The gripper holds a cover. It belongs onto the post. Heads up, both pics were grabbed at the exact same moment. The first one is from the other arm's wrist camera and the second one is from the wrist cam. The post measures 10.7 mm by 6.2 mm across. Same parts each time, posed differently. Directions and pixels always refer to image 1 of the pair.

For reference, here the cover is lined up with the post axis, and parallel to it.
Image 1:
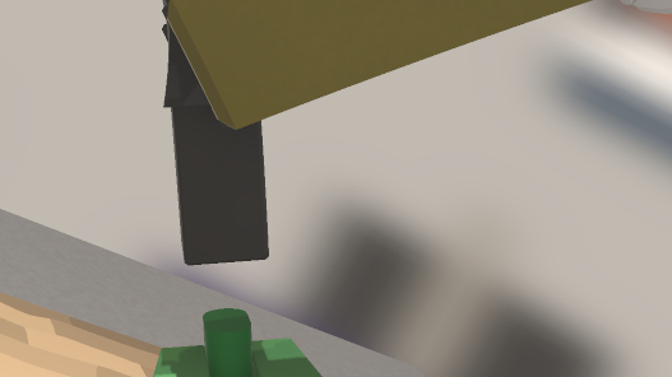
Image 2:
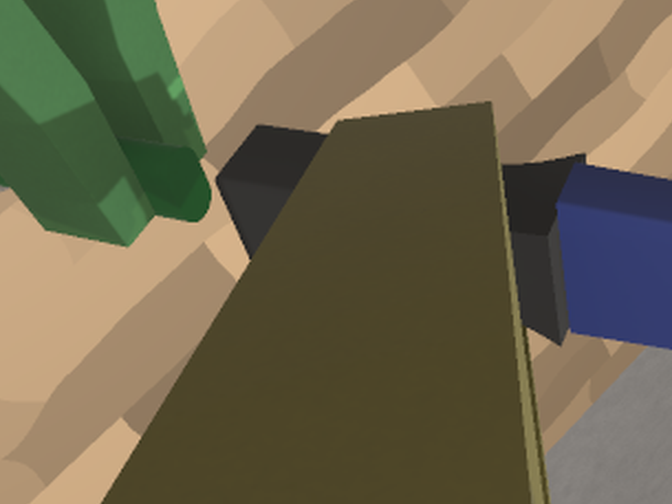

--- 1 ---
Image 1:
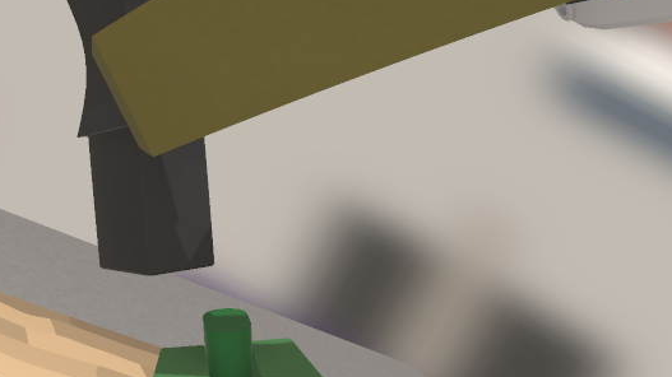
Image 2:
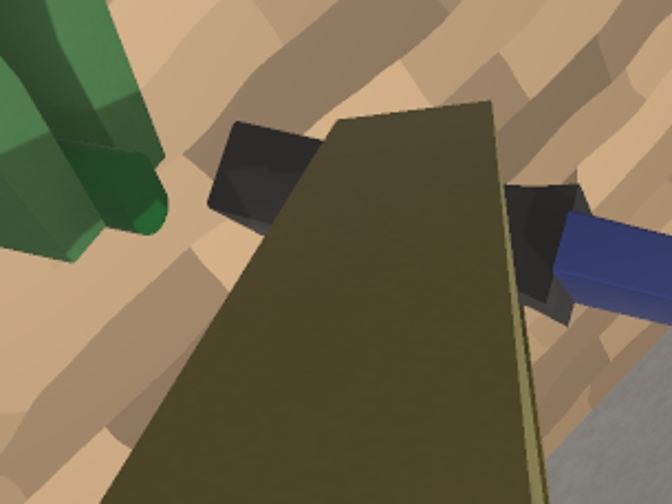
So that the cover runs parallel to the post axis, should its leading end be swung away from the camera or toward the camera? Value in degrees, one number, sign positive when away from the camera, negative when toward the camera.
6
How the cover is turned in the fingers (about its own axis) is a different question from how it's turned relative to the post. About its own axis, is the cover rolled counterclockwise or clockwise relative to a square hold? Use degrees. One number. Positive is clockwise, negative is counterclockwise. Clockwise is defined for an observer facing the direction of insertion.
-31
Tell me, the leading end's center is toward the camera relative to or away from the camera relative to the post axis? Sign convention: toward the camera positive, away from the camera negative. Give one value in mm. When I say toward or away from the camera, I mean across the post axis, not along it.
-4.5
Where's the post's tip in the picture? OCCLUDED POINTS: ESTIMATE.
(226, 319)

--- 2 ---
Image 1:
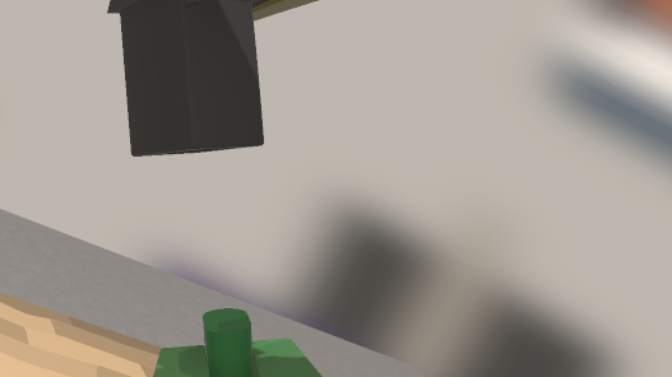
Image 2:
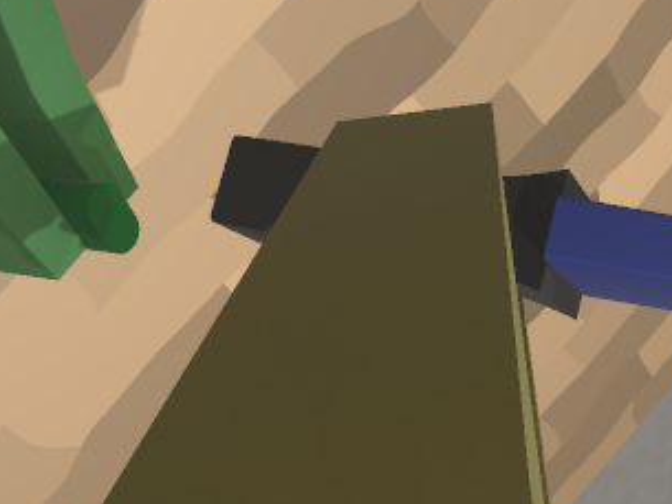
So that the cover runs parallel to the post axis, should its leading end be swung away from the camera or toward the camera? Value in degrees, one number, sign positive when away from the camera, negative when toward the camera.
6
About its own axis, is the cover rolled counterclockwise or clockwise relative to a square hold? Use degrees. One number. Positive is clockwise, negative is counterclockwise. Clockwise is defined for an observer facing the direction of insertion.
-31
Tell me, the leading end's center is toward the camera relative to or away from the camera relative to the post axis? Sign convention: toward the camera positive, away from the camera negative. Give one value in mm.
4.2
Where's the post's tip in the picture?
(226, 319)

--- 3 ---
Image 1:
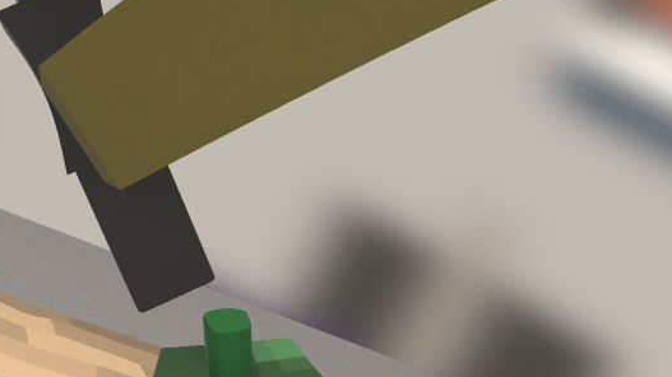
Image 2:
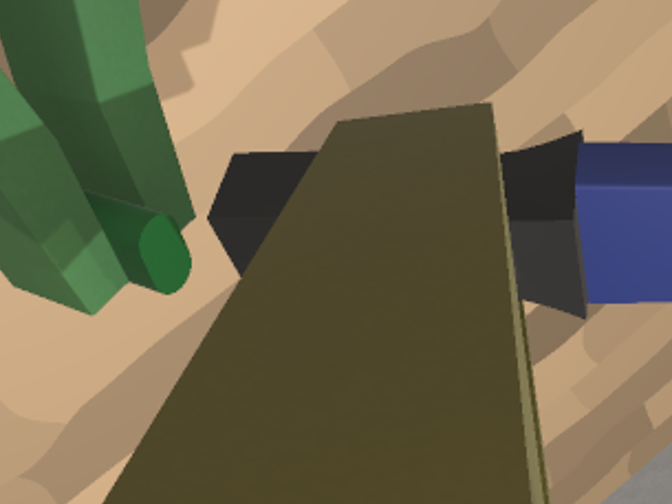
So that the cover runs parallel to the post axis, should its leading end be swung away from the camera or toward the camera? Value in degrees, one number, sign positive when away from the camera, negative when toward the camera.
-2
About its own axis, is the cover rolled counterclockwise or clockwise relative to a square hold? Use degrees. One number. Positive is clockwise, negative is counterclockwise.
-5
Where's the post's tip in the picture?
(226, 319)

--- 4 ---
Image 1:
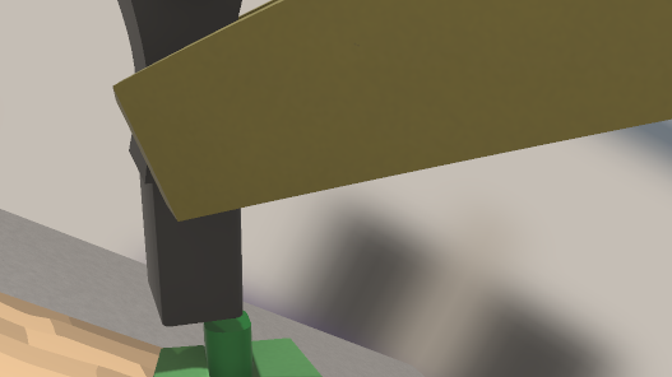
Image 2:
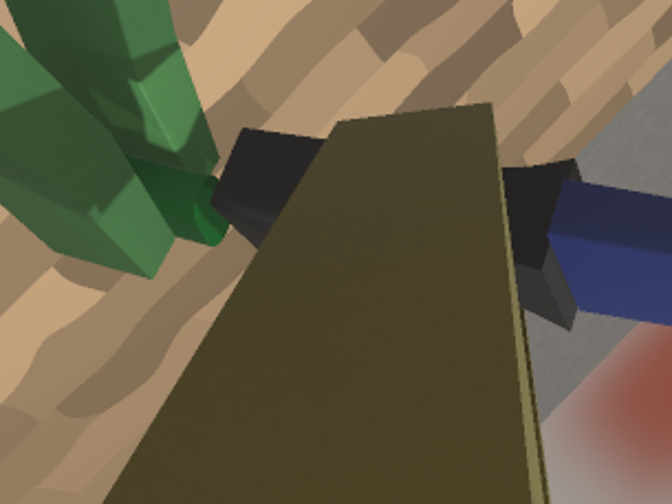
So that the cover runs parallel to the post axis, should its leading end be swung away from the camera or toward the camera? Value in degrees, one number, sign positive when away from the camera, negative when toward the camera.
-10
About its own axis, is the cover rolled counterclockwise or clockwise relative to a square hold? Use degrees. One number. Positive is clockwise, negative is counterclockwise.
-19
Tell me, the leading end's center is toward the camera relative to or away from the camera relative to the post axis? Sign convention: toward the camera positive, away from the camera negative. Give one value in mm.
-1.0
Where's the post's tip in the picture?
(226, 319)

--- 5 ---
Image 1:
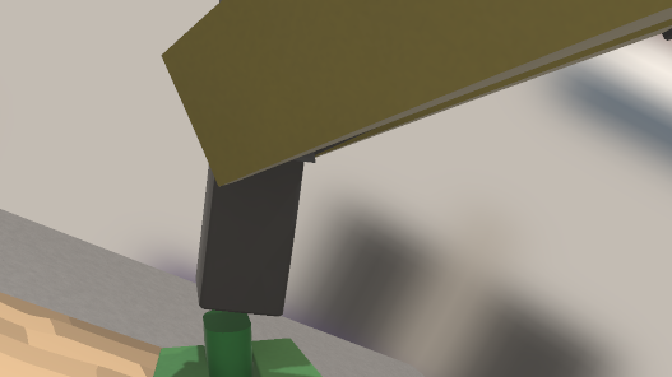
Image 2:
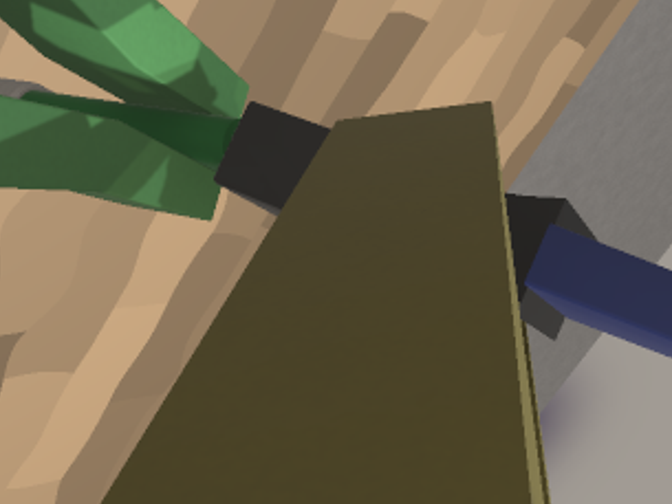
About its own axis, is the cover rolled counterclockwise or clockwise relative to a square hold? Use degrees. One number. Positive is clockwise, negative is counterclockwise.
-30
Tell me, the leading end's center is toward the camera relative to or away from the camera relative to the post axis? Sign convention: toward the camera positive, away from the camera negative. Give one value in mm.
1.4
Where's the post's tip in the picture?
(226, 319)
